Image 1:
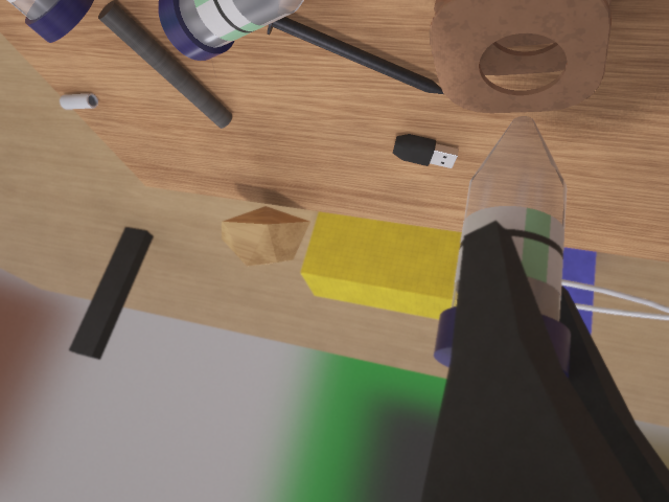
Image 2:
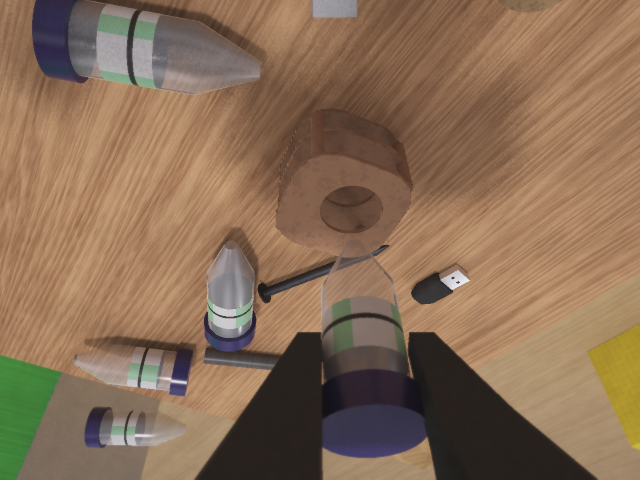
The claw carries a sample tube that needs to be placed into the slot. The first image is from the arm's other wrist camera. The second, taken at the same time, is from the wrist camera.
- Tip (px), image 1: (523, 123)
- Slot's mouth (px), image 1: (521, 66)
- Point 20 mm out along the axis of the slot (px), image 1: (514, 118)
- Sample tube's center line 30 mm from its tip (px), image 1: (513, 213)
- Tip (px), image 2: (353, 245)
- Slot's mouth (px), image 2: (351, 210)
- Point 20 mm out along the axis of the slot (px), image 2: (354, 245)
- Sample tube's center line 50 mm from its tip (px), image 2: (365, 363)
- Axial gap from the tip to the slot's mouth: 23 mm
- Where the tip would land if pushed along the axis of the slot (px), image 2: (350, 204)
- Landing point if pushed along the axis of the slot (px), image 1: (531, 61)

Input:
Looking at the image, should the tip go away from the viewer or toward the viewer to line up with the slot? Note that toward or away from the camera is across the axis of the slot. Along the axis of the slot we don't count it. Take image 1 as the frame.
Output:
Away

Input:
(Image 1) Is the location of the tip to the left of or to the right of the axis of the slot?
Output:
Right

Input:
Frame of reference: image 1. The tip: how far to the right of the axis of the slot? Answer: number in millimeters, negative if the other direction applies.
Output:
3
